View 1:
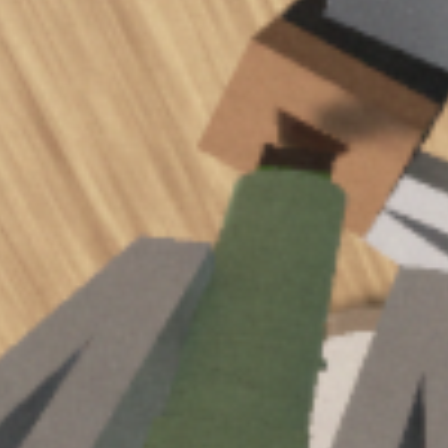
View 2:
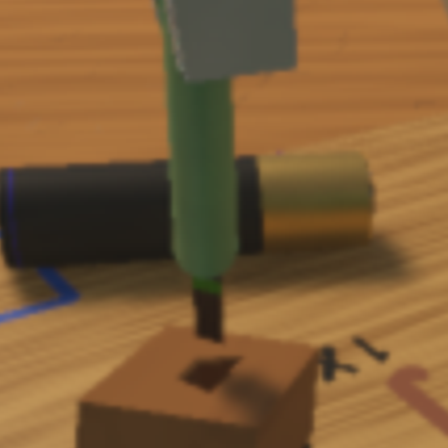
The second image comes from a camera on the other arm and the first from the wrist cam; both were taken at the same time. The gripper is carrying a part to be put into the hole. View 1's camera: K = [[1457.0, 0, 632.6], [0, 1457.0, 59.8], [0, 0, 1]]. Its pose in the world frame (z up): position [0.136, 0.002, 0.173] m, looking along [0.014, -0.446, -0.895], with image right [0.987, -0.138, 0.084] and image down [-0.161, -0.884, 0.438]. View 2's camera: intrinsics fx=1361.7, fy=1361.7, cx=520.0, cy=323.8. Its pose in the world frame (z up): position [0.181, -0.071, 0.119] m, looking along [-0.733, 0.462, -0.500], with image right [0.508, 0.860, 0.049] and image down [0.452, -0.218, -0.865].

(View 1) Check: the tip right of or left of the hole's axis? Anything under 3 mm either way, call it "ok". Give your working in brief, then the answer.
Tip at (299, 157), hole at (308, 140)
Gap along the axis ≈ 3.1 mm
Pushed straight in, it lands at (311, 142)
Its miss has a component of 3.2 px right
Scale that way ≈ 12.8 px/mm
Offset = 3.2 / 12.8 = 0.2 mm
So: ok
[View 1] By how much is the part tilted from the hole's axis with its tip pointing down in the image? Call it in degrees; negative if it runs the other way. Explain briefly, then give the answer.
Tip at (299, 157)
30 mm back along its center line: (238, 413)
If it were straight, that would be at (132, 357)
The difference has a component of 57.8 px down in the image
At about 16.07 px/mm, that's 57.8 / 16.07 = 3.6 mm
Its back end leans asin(3.6 / 30) = 7° that way, so its tip points up in the image
So: -7
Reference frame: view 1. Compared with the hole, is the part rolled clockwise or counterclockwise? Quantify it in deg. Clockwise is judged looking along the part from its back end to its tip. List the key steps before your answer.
Across its tip, its midline runs from (264, 152) to (333, 161)
Matched to the hole, that would run from (267, 143) to (330, 170)
So it's rolled about 18° counterclockwise
So: Counterclockwise, 18°
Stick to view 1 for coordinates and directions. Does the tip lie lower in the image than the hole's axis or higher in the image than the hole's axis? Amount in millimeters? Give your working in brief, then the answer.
Tip at (299, 157), hole at (308, 140)
Gap along the axis ≈ 3.1 mm
Pushed straight in, it lands at (311, 142)
Its miss has a component of 1.3 px down in the image
Scale that way ≈ 12.27 px/mm
Offset = 1.3 / 12.27 = 0.1 mm
So: Lower, 0.1 mm
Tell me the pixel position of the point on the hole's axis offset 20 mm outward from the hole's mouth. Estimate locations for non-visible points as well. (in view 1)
(214, 253)
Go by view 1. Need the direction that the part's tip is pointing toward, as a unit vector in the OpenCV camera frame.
[-0.09, -0.42, 0.90]
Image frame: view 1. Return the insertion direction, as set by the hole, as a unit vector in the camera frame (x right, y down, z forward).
[0.09, -0.30, 0.95]
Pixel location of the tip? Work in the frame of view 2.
(209, 323)
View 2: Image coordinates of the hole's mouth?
(208, 370)
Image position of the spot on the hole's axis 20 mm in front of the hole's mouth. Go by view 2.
(224, 38)
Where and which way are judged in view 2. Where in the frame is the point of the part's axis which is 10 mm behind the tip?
(202, 169)
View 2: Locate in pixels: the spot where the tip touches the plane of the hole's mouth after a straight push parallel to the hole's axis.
(207, 372)
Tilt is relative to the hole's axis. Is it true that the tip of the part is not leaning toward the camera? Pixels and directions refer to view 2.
Yes
